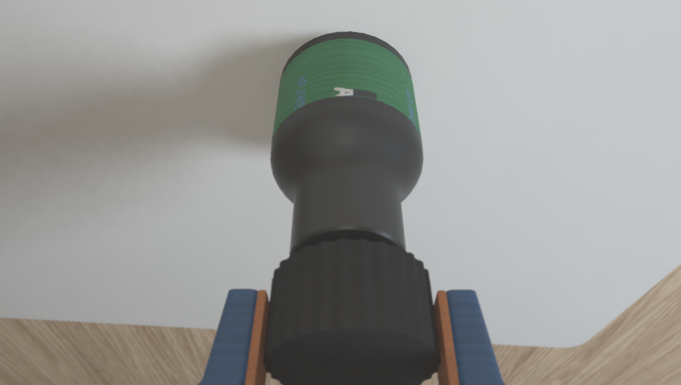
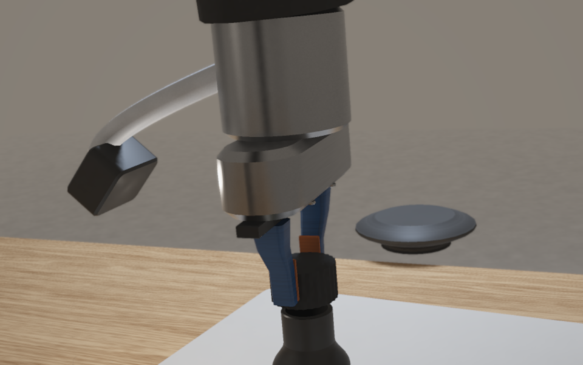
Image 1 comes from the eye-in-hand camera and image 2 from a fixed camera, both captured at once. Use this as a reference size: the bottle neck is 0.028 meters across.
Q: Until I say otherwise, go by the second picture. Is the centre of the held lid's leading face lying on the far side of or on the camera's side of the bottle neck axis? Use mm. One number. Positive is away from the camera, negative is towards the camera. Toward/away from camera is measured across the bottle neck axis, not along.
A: +1
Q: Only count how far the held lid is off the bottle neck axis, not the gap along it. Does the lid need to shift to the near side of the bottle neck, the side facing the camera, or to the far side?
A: near
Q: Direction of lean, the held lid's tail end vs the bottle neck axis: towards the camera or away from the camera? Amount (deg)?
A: 0°
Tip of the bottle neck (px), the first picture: (347, 263)
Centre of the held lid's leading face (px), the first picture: (350, 284)
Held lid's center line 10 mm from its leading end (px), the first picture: (351, 325)
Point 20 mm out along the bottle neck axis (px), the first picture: (348, 343)
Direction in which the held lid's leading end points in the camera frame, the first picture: [0.00, -0.75, 0.66]
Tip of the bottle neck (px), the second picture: (306, 308)
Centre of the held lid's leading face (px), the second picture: (304, 296)
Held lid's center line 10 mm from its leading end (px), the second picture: (303, 279)
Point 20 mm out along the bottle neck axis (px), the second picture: (303, 272)
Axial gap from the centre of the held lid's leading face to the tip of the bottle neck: 6 mm
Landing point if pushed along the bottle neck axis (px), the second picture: (305, 307)
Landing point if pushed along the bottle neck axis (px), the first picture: (350, 261)
